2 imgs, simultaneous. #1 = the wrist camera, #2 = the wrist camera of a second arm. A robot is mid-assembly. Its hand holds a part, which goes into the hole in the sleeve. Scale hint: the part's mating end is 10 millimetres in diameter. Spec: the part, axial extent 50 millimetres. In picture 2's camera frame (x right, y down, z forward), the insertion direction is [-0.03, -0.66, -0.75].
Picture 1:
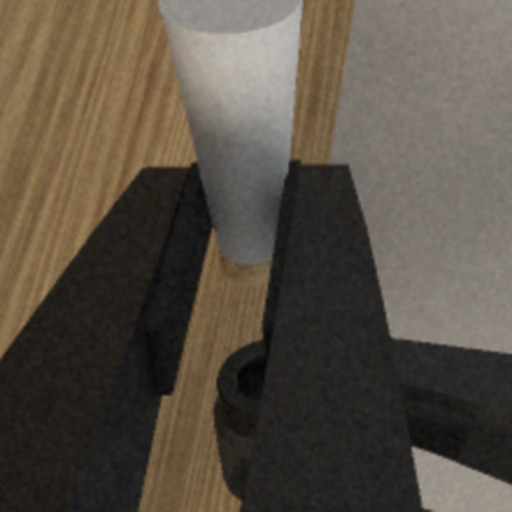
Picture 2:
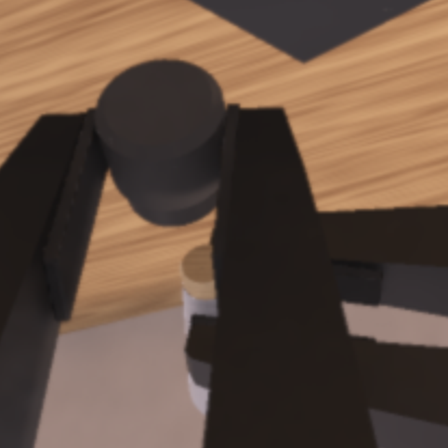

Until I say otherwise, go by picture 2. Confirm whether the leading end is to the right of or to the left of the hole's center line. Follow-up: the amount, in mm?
Right, 2 mm
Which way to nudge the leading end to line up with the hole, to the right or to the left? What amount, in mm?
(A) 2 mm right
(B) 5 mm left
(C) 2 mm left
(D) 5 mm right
C
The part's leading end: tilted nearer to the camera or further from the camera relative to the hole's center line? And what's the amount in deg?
Further, 3.1 deg
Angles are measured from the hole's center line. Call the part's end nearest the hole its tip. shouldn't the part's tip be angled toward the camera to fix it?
yes
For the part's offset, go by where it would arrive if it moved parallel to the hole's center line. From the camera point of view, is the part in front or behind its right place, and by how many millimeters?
In front, 1 mm
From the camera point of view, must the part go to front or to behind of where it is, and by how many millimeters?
To behind, 1 mm
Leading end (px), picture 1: x=252, y=266
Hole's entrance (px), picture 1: x=267, y=374
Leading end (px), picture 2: x=204, y=263
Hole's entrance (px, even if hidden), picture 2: x=176, y=184
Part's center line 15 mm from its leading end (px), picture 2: x=213, y=303
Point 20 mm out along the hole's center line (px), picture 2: x=189, y=243
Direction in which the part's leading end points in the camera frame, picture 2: [-0.06, -0.70, -0.71]
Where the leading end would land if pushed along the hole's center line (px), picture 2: x=188, y=187
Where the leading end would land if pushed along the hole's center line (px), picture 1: x=267, y=384
